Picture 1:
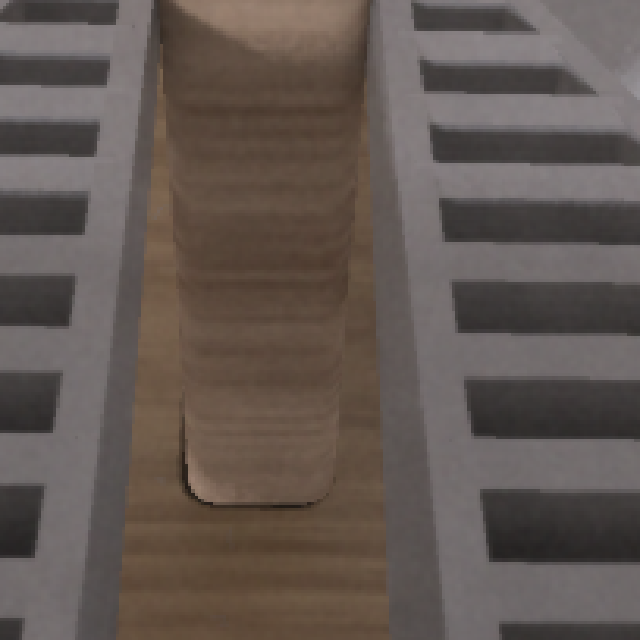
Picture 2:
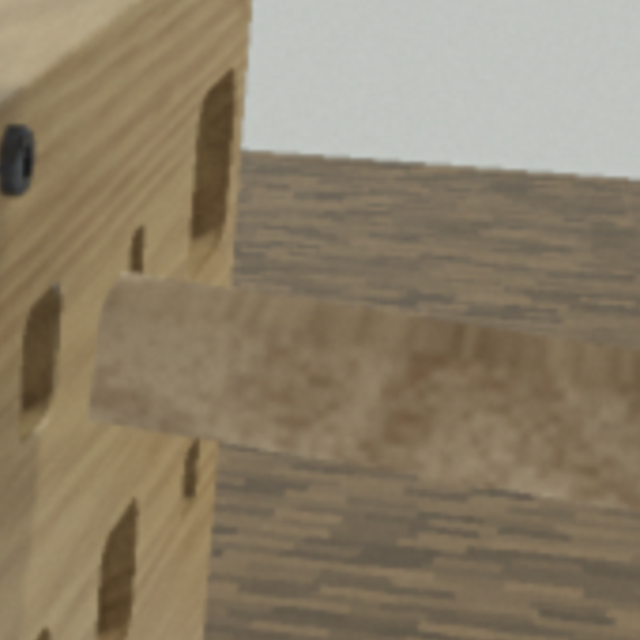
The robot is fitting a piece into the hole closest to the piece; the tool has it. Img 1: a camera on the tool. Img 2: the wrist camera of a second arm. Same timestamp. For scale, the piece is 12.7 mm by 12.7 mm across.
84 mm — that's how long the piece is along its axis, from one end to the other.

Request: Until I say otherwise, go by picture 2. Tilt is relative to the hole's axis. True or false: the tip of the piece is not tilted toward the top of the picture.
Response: False
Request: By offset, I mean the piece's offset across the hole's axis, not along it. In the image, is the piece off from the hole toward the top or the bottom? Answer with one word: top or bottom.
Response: top
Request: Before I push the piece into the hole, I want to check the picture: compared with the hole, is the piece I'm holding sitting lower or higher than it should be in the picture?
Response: higher
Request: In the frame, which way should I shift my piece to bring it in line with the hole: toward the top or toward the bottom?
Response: bottom
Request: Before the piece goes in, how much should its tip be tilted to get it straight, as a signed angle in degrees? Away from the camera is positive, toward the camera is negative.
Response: +4°
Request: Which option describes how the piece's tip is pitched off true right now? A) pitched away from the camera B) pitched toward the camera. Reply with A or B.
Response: B
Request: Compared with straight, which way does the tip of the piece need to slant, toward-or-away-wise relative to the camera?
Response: Away from the camera
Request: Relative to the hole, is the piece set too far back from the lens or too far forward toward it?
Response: Too far forward toward the lens, 1 mm.
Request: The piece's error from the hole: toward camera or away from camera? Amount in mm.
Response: Toward camera, 1 mm.
